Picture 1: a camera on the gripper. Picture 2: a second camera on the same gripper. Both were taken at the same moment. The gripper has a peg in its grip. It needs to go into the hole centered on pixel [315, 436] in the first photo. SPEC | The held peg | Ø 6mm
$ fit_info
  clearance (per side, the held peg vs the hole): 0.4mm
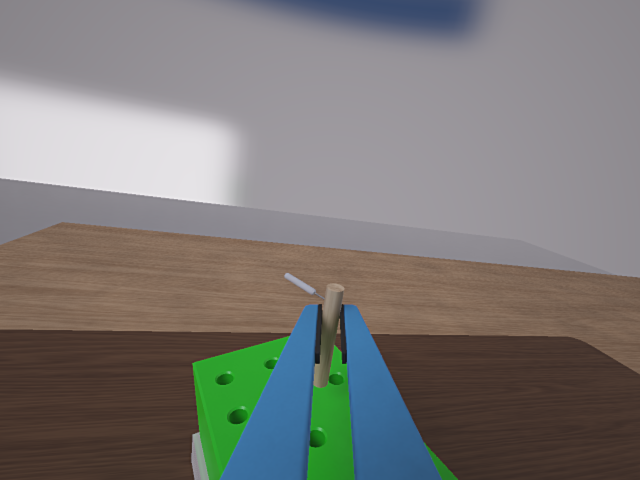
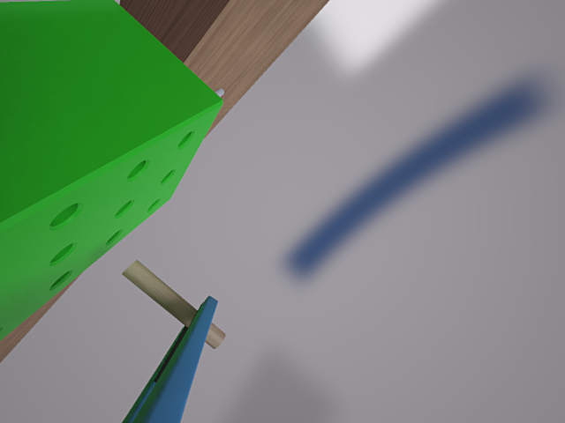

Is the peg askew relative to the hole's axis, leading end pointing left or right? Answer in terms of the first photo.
Left

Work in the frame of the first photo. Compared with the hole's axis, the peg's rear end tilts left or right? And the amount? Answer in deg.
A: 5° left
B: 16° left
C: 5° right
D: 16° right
C

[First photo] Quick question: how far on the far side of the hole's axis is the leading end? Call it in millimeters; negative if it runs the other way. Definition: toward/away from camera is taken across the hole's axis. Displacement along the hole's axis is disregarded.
11.6

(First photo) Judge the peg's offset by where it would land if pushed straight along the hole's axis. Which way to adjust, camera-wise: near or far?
Near.

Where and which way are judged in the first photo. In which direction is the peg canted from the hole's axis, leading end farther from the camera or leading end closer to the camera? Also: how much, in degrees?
0°
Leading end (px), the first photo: [319, 381]
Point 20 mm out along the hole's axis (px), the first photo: [318, 391]
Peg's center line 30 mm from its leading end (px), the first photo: [331, 311]
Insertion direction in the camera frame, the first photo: [-0.06, 0.94, 0.33]
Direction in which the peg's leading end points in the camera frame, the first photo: [-0.14, 0.94, 0.32]
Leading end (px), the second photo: [129, 266]
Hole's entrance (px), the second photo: [63, 254]
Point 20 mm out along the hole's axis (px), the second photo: [126, 297]
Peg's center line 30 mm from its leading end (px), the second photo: [199, 324]
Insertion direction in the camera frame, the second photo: [-0.74, -0.64, -0.18]
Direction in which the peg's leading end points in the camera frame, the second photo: [-0.68, -0.70, -0.20]
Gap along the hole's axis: 13.6 mm
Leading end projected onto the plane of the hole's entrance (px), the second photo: [92, 240]
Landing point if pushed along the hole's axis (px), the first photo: [318, 410]
